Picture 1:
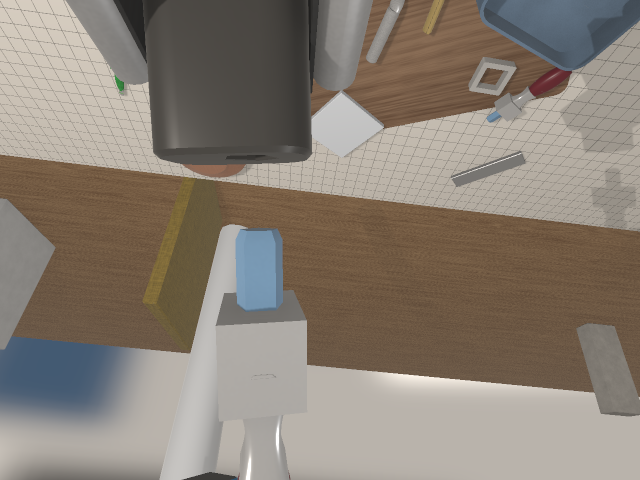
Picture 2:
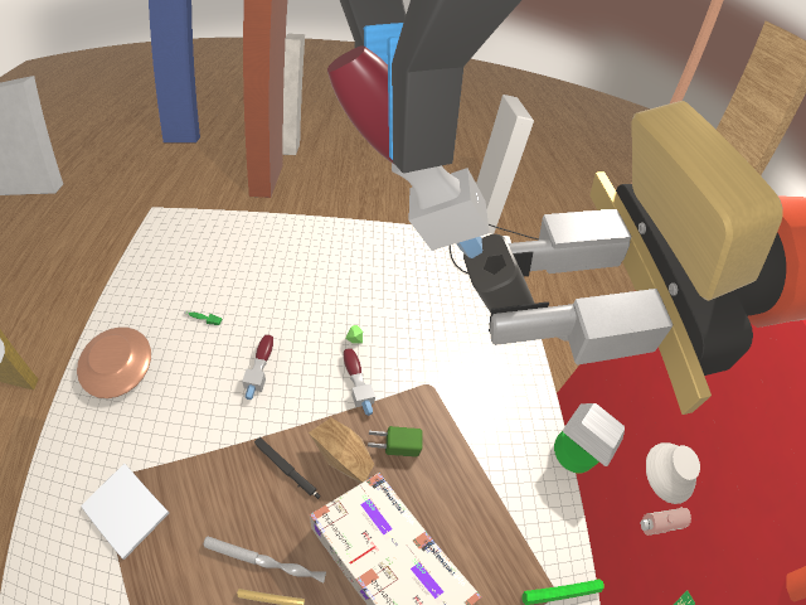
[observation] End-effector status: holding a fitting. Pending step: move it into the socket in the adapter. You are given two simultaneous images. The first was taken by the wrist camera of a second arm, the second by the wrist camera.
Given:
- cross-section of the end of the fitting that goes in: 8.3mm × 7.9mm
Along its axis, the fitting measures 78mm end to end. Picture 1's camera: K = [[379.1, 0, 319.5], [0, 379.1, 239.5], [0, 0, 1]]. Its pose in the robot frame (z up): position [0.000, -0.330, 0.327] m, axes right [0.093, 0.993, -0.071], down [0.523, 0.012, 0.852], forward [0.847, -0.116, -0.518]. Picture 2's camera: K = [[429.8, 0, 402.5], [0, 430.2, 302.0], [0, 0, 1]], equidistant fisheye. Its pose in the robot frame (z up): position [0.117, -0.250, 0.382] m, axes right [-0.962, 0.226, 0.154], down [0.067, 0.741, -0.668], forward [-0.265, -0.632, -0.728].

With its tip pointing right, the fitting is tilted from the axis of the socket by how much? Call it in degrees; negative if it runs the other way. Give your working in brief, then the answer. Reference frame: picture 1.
Tip at (259, 229)
30 mm back along its center line: (262, 391)
If it were straight, that would be at (265, 392)
The difference has a component of 3.8 px left
At about 5.53 px/mm, that's 3.8 / 5.53 = 0.7 mm
Its rear end leans asin(0.7 / 30) = 1° that way, so its tip points right
Answer: 1
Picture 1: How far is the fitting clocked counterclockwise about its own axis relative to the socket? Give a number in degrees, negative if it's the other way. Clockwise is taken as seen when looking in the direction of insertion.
-12
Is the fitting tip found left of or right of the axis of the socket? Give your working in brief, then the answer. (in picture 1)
Tip at (259, 229), socket at (250, 158)
Gap along the axis ≈ 11.8 mm
Pushed straight in, it lands at (256, 160)
Its miss has a component of 5.8 px right
Scale that way ≈ 6.09 px/mm
Offset = 5.8 / 6.09 = 1.0 mm
Answer: Right
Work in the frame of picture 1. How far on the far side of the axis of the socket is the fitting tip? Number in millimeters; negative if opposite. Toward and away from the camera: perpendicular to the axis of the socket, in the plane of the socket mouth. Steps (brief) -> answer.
Picture 1: tip at (259, 229), socket at (250, 158)
Picture 2: tip at (474, 250), socket at (494, 263)
Let g be the gap along the axis, d the offset away from picture 1's camera, and s the offset to the right in picture 1
s ≈ 1.0 mm
In picture 1 it looks 12.2 mm out along the axis: 0.99 g + 0.11 d = 12.2
In picture 2 it looks -3.8 mm across the axis (right is positive): -0.96 d - 0.29 s = -3.8
Solving: g = 11.9 mm, d = 3.7 mm
Answer: 3.7
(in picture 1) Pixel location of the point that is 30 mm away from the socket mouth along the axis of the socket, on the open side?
(258, 337)
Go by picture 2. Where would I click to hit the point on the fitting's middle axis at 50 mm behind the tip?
(404, 142)
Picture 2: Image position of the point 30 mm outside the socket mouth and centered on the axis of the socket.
(465, 211)
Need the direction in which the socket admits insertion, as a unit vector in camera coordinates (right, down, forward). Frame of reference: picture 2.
[0.46, 0.47, 0.75]
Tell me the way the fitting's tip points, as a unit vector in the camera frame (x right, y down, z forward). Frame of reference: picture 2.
[0.48, 0.48, 0.73]
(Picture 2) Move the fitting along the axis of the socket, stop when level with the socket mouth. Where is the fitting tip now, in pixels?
(485, 268)
